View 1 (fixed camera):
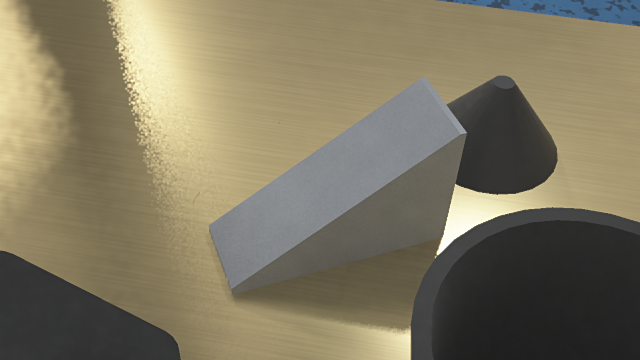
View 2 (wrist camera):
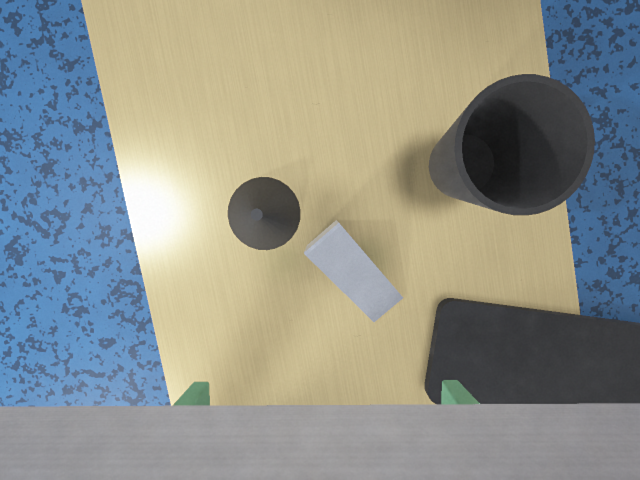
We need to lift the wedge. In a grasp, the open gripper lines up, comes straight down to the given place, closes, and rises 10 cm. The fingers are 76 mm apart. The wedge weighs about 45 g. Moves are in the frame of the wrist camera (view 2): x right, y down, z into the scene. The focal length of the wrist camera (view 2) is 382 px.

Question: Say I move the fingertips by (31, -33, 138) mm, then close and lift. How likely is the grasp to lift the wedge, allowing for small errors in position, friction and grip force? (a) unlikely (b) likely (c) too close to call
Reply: b
